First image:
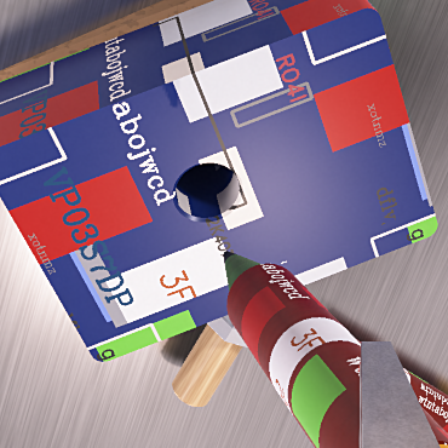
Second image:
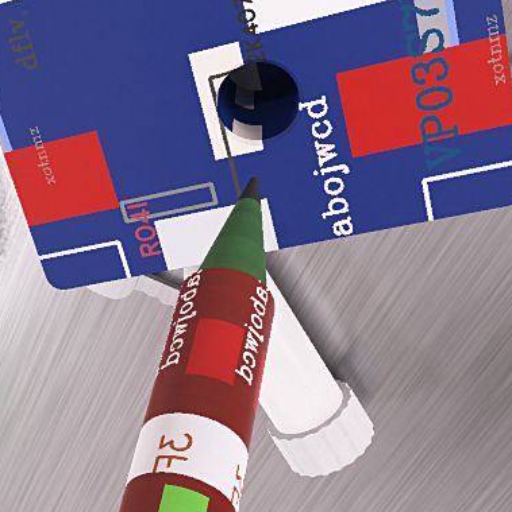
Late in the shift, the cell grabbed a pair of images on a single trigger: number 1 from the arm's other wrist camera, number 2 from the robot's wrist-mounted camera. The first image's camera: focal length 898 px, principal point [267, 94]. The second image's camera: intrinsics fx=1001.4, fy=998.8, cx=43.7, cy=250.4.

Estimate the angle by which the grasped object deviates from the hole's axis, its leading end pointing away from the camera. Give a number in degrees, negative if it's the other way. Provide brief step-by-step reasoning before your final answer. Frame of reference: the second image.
If it were straight, the grasped object would be seen about 22° from end-on
It's seen about 40° from end-on
Its rear end leans 40 - 22 = 18° away from the camera, so its leading end points toward the camera
Final answer: -18
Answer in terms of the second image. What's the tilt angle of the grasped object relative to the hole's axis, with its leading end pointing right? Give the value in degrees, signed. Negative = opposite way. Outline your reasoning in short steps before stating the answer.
Leading end at [254, 180]
50 mm back along its center line: [209, 377]
If it were straight, that would be at [251, 305]
The difference has a component of 41.9 px left
At about 6.52 px/mm, that's 41.9 / 6.52 = 6.4 mm
Its rear end leans asin(6.4 / 50) = 7° that way, so its leading end points right
Final answer: 7
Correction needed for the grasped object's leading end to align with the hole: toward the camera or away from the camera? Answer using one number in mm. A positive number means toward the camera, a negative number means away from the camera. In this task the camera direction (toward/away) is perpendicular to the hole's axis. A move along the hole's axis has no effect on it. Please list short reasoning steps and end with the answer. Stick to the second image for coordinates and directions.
The second image: leading end at [254, 180], hole at [257, 103]
The first image: leading end at [226, 254], hole at [208, 192]
Let g be the gap along the axis, d the offset away from the second image's camera, and s the offset to the right in the second image
s ≈ -0.2 mm
In the second image it looks 14.9 mm out along the axis: 0.31 g + 0.95 d = 14.9
In the first image it looks 15.8 mm out along the axis: 0.55 g - 0.83 d - 0.09 s = 15.8
Solving: g = 35.1 mm, d = 4.2 mm
Final answer: 4.2
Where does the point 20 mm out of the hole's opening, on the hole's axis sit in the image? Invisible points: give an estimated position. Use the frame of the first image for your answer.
[218, 233]
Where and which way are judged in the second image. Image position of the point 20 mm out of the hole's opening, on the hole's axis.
[256, 133]
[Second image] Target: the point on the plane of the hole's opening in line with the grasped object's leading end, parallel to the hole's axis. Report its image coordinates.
[256, 121]
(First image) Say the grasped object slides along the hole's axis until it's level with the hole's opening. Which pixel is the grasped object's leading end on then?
[207, 179]
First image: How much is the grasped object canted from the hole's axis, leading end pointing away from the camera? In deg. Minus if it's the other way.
17
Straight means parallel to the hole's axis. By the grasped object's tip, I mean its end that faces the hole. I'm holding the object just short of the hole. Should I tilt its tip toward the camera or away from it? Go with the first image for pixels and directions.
Toward the camera.
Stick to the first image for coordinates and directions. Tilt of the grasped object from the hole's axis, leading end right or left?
Left
